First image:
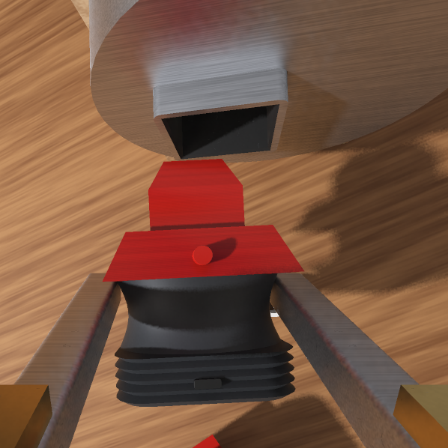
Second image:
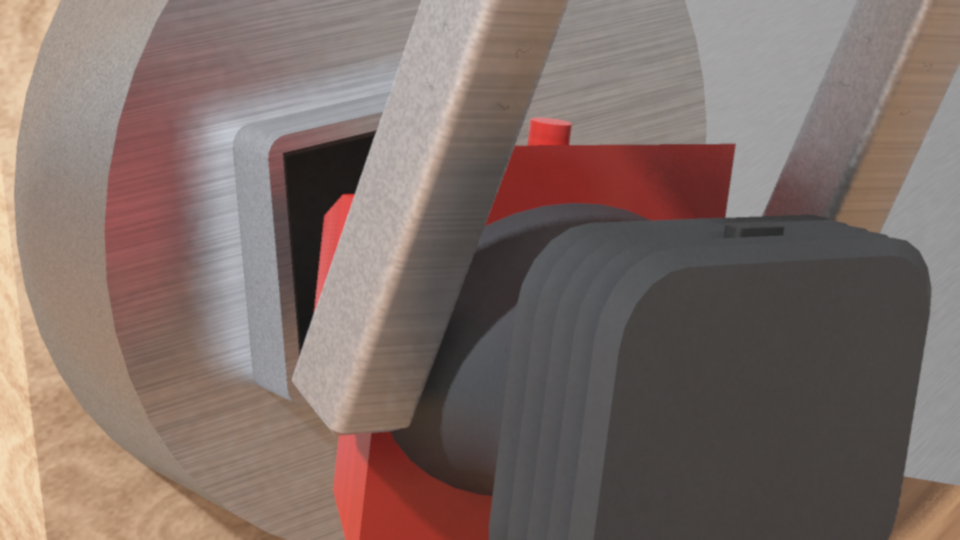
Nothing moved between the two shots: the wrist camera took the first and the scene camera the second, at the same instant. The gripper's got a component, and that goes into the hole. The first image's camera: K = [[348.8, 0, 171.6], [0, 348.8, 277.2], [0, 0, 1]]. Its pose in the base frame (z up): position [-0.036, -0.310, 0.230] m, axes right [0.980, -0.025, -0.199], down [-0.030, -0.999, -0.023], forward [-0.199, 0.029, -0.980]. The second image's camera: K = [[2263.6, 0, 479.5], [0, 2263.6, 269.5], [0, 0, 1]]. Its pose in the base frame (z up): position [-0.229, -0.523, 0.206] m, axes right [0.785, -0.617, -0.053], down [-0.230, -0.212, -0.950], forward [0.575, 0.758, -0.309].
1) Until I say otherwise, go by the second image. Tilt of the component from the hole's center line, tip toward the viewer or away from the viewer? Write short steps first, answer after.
If it were straight, the component would be seen about 38° from end-on
It's seen about 40° from end-on
Its back end leans 40 - 38 = 2° away from the viewer, so its tip points toward the viewer
Answer: Toward
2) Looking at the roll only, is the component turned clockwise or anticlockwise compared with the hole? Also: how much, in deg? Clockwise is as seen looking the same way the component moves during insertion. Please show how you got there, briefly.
Across its tip, its midline runs from (365, 346) to (380, 214)
Matched to the hole, that would run from (376, 344) to (368, 215)
So it's rolled about 12° clockwise
Answer: 12 degrees clockwise
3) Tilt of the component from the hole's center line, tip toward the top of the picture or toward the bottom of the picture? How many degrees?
1 degree up
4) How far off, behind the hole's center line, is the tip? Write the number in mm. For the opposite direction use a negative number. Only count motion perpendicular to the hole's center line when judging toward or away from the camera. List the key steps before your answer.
The second image: tip at (372, 280), hole at (392, 244)
The first image: tip at (191, 169), hole at (221, 136)
Let g be the gap along the axis, d the offset away from the second image's camera, and s the offset downward in the second image
s ≈ 6.0 mm
In the second image it looks -1.0 mm out along the axis: 0.62 g + 0.78 d - 0.01 s = -1.0
In the first image it looks 10.3 mm out along the axis: 0.92 g + 0.18 d + 0.35 s = 10.3
Solving: g = 10.8 mm, d = -9.8 mm
Answer: -9.8
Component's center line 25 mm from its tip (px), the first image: (194, 237)
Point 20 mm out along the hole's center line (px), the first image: (223, 191)
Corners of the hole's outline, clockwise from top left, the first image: (164, 119), (275, 106), (267, 149), (182, 158)
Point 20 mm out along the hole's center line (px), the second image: (474, 273)
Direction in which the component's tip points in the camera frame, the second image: [-0.63, -0.23, 0.74]
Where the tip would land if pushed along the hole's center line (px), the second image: (330, 265)
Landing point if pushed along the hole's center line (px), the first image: (190, 140)
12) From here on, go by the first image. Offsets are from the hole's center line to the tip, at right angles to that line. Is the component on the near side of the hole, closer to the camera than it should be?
No
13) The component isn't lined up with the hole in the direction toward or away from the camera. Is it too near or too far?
Too far
